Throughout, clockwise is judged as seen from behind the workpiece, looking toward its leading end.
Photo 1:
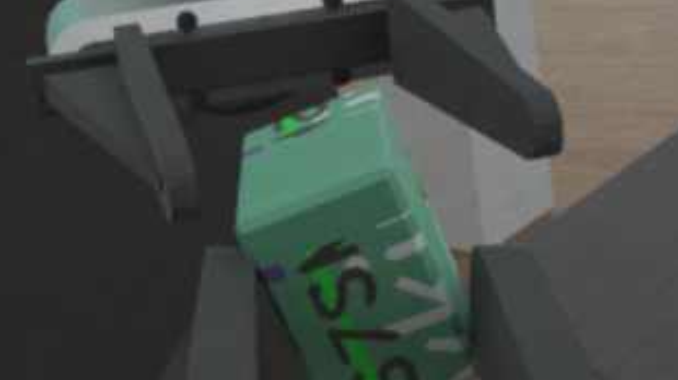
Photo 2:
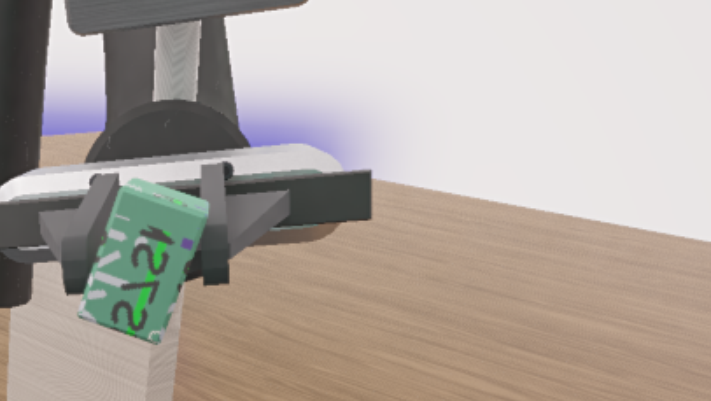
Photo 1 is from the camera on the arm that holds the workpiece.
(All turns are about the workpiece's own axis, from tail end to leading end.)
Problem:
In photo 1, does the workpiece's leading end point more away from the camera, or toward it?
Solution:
away
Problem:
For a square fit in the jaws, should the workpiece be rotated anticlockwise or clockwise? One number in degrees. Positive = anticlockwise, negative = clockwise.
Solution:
-23.0
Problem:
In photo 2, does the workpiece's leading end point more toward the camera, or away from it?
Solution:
toward
